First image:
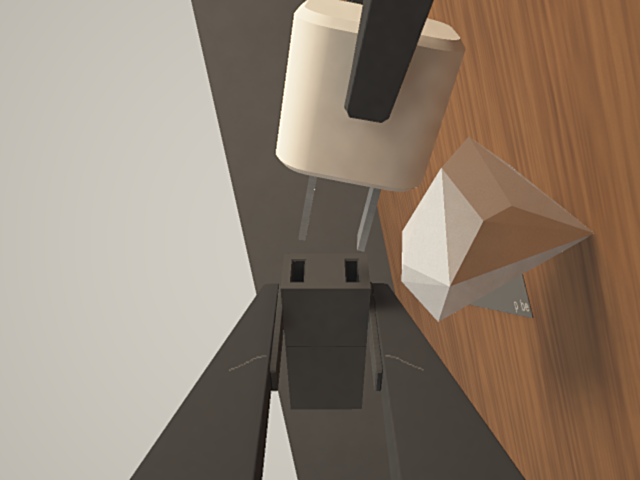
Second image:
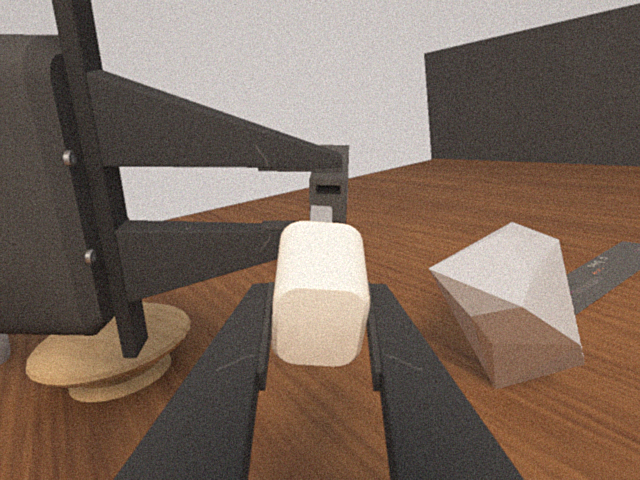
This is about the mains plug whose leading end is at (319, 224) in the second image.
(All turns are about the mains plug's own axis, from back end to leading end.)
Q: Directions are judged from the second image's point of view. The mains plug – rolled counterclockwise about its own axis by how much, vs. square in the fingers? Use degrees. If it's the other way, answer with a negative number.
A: -5
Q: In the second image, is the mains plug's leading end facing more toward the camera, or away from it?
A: away
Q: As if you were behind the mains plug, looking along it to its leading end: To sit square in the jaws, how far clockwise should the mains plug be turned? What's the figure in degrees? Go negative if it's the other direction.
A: -5
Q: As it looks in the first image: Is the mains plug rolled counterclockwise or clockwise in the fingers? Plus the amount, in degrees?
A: clockwise, 5°
